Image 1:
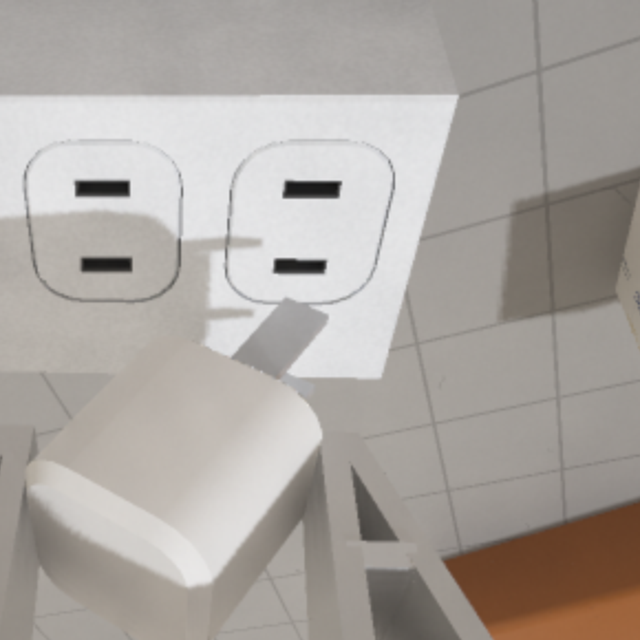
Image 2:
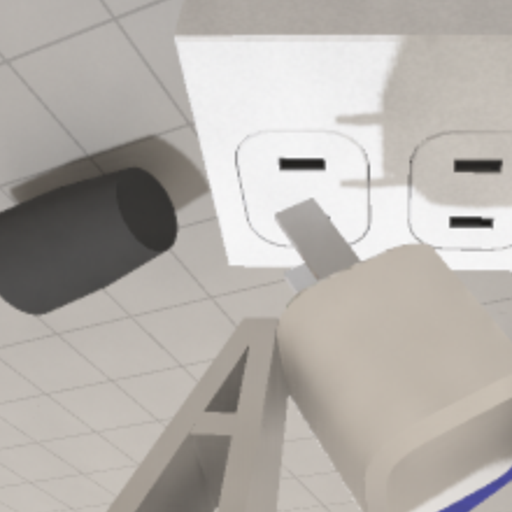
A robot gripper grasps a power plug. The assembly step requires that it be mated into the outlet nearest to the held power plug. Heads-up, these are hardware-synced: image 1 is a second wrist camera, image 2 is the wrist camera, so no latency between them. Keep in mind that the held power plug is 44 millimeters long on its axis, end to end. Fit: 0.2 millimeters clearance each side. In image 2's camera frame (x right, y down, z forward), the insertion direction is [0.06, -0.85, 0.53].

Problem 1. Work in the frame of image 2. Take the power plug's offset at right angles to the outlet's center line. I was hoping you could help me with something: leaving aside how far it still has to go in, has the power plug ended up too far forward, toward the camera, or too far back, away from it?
forward
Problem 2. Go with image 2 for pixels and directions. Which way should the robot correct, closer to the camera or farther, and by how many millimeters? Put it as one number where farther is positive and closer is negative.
+6.6 mm
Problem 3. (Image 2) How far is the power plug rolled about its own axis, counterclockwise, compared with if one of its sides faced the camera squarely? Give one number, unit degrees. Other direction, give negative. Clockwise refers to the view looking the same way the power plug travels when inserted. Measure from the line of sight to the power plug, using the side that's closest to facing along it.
-19.0
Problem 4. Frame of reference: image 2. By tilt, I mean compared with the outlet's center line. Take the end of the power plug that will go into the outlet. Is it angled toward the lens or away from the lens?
Away from the lens
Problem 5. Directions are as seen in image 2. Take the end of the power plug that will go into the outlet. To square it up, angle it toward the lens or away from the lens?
Toward the lens
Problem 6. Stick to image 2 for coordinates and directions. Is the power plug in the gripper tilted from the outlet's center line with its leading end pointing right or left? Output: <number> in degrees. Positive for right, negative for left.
-32.0
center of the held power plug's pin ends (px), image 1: (301,344)
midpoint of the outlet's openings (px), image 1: (305,229)
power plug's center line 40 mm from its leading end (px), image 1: (129,546)
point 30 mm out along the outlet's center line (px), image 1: (321,384)
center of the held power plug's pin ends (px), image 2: (297,237)
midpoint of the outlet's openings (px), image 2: (305,193)
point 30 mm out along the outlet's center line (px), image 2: (288,339)
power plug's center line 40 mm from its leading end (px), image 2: (440,438)
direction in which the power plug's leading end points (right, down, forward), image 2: [-0.49, -0.73, 0.48]
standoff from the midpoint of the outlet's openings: 0.0160 m
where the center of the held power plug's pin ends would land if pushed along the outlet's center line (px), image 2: (306,163)
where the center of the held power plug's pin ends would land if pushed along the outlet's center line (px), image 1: (294,268)
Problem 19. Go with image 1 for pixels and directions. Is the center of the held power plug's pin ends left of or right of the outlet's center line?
left
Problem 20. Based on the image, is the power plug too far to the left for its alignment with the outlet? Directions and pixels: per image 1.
Yes
